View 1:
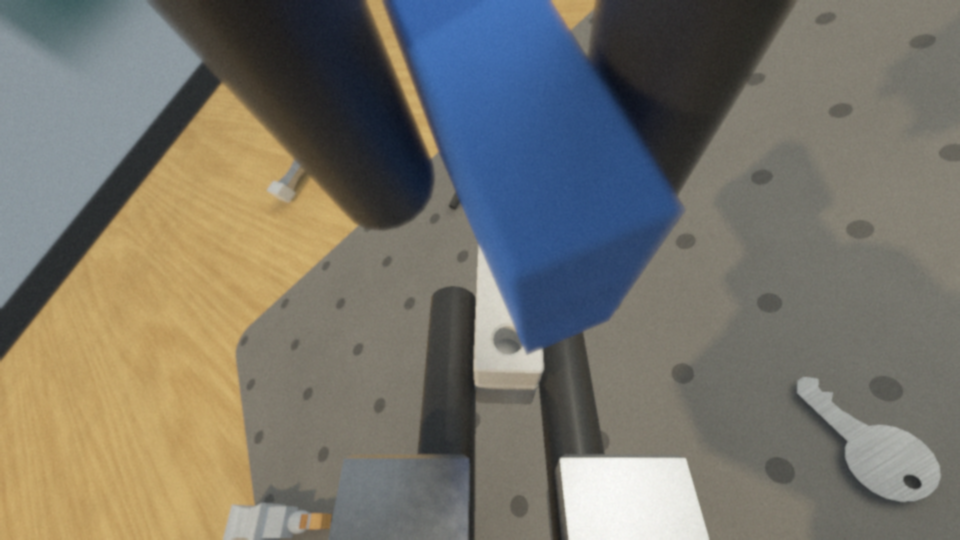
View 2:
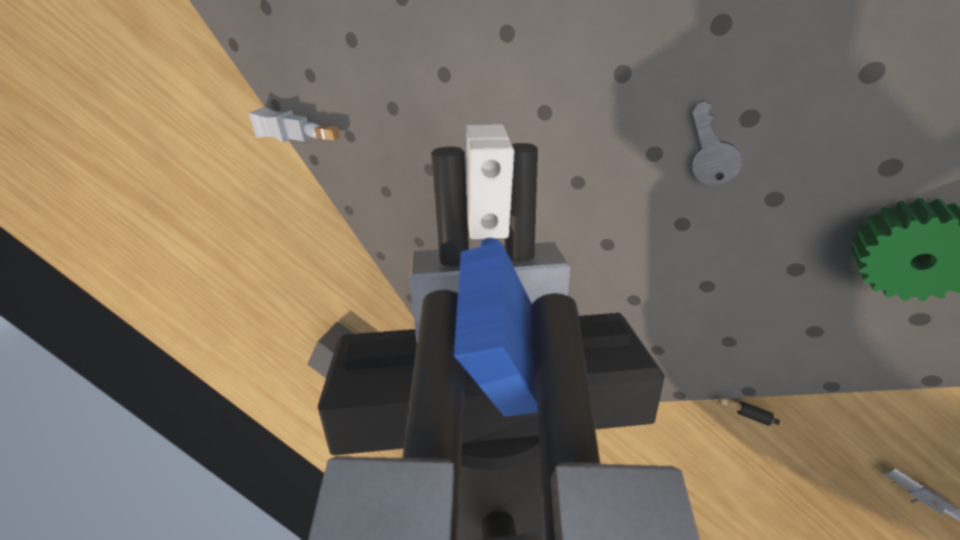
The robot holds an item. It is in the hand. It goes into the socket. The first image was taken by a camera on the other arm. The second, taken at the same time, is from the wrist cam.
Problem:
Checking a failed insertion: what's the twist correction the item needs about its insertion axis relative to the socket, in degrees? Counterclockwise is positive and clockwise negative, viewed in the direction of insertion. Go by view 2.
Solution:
-23°
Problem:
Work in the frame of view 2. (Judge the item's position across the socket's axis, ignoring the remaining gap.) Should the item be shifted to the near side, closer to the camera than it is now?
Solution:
Yes
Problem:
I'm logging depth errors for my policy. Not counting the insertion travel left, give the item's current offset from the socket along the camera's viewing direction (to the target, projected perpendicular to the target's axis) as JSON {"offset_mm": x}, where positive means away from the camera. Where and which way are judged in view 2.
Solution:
{"offset_mm": 6.5}
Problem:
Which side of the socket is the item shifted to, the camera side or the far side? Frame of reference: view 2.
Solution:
The far side, 6.5 mm.
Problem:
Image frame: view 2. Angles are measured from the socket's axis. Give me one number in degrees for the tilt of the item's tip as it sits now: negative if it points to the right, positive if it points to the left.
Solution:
-9°
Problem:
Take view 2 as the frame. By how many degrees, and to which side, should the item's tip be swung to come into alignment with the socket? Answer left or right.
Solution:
9 degrees, left
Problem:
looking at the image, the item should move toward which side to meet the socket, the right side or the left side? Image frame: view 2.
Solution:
the right side
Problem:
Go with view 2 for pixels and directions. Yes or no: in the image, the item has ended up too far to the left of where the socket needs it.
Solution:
Yes
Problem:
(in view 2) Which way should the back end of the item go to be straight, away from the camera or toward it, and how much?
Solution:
Toward the camera, 11 degrees.
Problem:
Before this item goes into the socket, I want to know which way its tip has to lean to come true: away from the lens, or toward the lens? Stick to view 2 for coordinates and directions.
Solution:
Away from the lens
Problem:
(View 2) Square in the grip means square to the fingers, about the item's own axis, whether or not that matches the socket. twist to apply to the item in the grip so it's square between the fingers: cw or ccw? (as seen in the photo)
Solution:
cw
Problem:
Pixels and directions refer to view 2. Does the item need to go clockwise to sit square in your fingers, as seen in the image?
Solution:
Yes
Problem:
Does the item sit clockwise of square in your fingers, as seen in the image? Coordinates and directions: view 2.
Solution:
No
